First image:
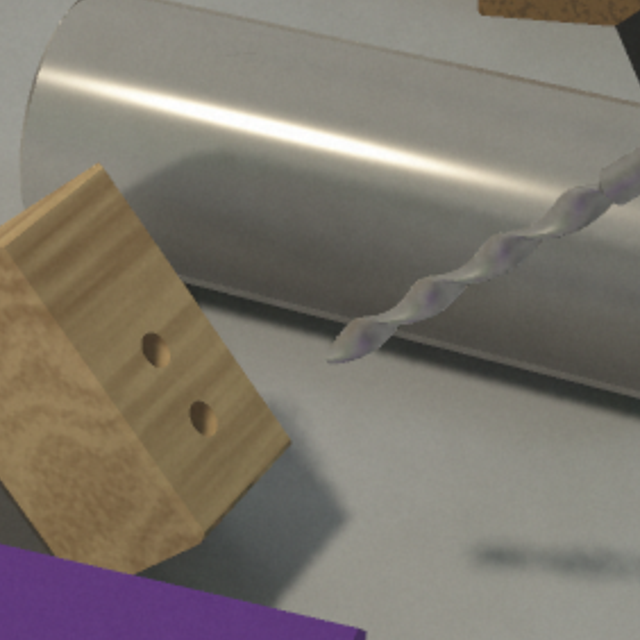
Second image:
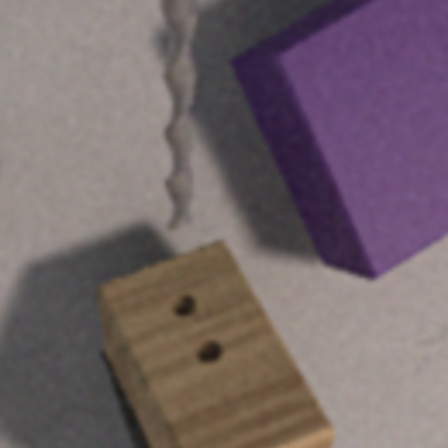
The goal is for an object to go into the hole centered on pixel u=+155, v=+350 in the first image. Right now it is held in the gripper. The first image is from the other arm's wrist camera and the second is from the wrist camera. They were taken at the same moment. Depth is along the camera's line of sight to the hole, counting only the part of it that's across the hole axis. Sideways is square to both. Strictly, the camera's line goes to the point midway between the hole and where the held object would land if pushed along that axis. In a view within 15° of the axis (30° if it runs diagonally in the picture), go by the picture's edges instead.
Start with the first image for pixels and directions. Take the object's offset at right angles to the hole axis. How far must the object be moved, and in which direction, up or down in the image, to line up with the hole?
7.3 mm up
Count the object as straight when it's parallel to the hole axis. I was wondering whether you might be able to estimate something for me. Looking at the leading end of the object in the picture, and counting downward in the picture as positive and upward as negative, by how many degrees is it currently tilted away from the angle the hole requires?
+3°
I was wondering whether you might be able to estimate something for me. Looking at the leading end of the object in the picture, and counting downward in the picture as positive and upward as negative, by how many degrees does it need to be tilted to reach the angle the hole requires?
-3°
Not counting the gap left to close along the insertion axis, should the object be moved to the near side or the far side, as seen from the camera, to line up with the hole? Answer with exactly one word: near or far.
near
